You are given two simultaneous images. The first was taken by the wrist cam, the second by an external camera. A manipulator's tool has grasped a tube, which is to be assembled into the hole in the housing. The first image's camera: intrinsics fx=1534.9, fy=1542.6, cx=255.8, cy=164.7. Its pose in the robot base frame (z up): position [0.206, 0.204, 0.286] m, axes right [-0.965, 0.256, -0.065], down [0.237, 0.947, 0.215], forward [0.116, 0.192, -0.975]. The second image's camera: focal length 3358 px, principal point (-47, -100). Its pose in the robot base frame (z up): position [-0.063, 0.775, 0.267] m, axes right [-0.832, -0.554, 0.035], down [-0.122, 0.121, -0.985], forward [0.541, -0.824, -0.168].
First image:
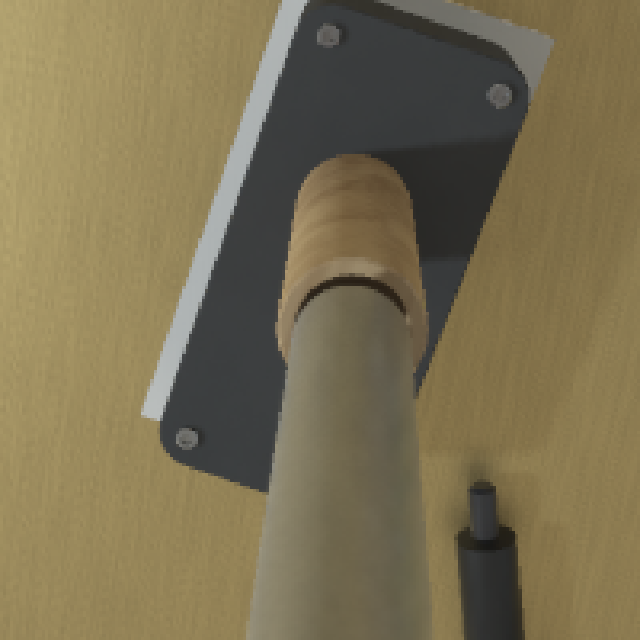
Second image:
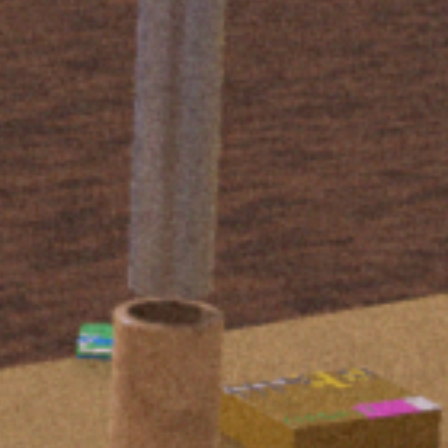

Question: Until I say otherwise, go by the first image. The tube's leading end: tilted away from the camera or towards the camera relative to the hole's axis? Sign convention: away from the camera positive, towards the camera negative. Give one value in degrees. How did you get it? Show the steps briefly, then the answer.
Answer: Leading end at (351, 342)
50 mm back along its center line: (345, 513)
If it were straight, that would be at (349, 513)
The difference has a component of 0.1 px towards the camera
At about 9.69 px/mm, that's 0.1 / 9.69 = 0.0 mm
Its back end leans asin(0.0 / 50) = 0° that way
=> 0
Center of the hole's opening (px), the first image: (352, 331)
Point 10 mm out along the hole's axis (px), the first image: (352, 356)
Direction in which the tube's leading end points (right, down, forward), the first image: [0.07, -0.21, 0.97]
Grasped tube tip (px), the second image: (170, 287)
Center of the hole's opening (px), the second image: (169, 312)
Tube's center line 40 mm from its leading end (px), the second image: (179, 69)
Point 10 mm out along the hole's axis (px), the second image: (172, 258)
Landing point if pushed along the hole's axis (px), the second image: (169, 312)
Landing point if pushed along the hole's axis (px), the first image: (351, 331)
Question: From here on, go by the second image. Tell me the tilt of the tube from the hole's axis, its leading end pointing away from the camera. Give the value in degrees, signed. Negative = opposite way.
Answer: 0
